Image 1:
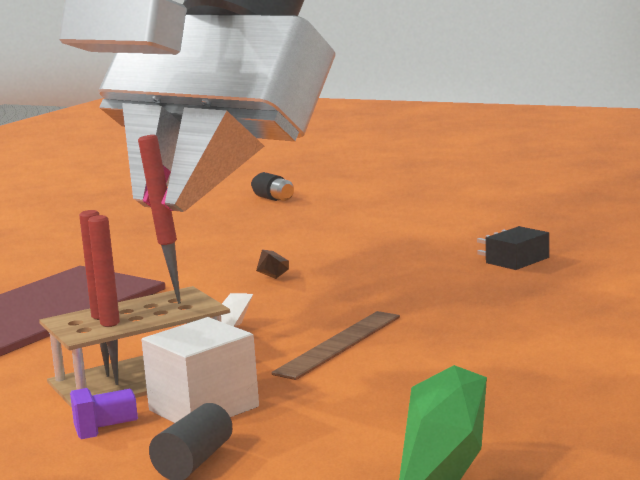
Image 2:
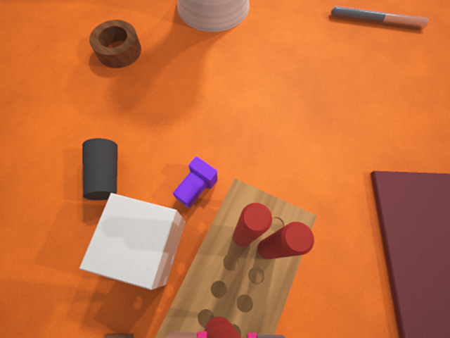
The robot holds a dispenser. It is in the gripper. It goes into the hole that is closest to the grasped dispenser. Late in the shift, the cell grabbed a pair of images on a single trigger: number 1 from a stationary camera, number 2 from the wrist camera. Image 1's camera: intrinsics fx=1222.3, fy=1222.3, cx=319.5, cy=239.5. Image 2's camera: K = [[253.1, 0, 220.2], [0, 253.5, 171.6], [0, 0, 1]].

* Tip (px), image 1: x=179, y=303
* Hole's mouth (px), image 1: x=185, y=307
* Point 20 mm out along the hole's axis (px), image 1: x=181, y=269
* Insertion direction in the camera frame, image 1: [0.06, 0.96, 0.27]
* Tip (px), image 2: x=211, y=317
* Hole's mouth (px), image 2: x=205, y=318
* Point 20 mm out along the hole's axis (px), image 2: x=202, y=328
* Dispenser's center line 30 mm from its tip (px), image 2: x=218, y=331
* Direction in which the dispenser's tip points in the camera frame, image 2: [-0.10, 0.37, 0.92]
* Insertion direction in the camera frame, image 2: [0.00, 0.35, 0.94]
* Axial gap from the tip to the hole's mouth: 2.0 mm
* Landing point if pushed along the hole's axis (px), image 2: x=212, y=316
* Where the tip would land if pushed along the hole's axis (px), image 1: x=179, y=307

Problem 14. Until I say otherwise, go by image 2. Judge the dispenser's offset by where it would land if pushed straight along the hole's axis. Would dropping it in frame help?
Yes

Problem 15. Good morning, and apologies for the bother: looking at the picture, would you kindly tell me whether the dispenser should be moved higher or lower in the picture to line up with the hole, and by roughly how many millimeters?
Lower, by 0.9 mm

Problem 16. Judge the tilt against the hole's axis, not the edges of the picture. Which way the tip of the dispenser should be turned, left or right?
It should be turned to the right.

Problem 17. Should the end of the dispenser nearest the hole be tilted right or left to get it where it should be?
right

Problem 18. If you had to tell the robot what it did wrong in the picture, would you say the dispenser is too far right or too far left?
I'd say it's too far right.

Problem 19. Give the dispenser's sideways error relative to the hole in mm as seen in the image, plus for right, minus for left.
+2.8 mm

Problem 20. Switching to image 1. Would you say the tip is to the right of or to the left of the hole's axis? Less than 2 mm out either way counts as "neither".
Left

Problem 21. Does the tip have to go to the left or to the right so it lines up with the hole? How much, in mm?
Right, 2.7 mm
